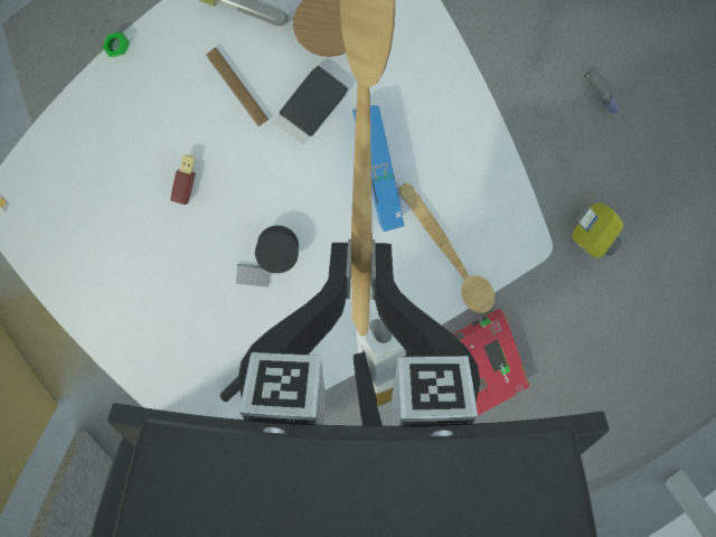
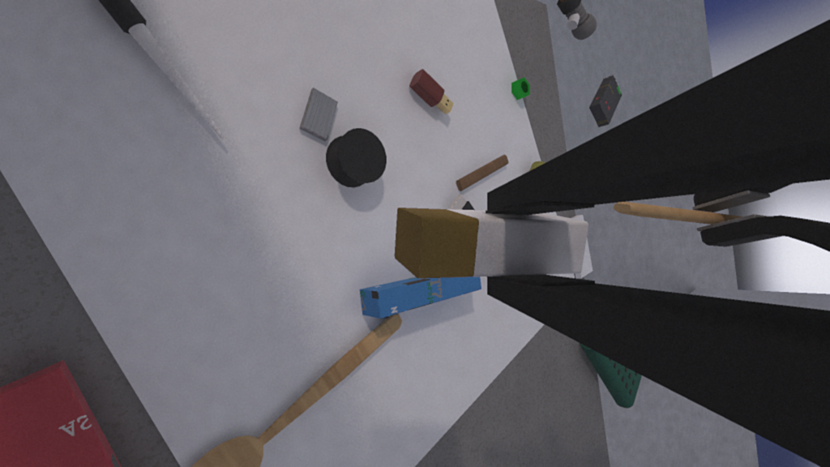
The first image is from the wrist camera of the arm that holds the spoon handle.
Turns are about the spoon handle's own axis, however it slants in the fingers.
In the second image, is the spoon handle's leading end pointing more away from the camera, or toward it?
Toward

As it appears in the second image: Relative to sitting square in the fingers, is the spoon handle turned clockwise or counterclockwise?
Clockwise
